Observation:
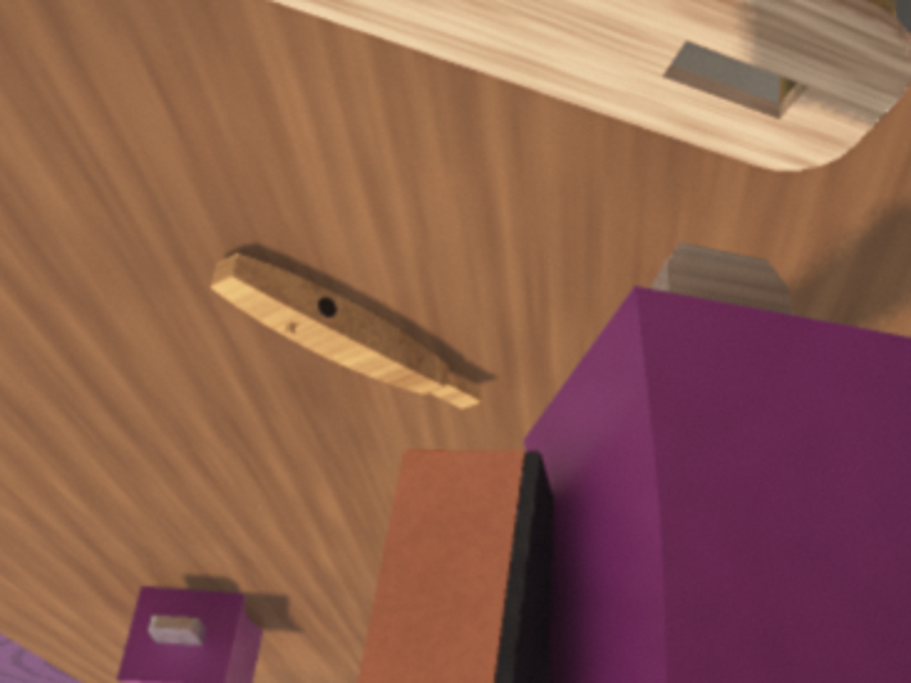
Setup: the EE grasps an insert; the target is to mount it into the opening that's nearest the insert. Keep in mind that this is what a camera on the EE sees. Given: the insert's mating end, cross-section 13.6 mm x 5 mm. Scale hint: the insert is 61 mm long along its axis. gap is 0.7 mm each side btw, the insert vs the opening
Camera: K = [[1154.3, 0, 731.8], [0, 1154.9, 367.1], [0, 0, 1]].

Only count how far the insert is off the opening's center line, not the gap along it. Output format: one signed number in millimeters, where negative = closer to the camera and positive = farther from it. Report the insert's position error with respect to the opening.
1.8
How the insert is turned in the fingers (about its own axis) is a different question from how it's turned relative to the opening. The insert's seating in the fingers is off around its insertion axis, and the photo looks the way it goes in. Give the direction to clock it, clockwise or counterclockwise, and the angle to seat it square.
counterclockwise, 26°
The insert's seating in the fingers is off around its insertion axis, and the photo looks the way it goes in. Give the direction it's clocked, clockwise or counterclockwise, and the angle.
clockwise, 26°
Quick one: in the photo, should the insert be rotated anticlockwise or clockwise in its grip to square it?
It should be rotated anticlockwise in its grip.
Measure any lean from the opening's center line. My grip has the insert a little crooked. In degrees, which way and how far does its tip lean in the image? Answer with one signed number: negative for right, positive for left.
5°
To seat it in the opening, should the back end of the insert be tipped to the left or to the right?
left
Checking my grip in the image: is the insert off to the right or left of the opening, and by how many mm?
Left, 1.6 mm
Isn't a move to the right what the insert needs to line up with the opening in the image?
Yes
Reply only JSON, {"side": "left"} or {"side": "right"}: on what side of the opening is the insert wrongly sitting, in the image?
{"side": "left"}
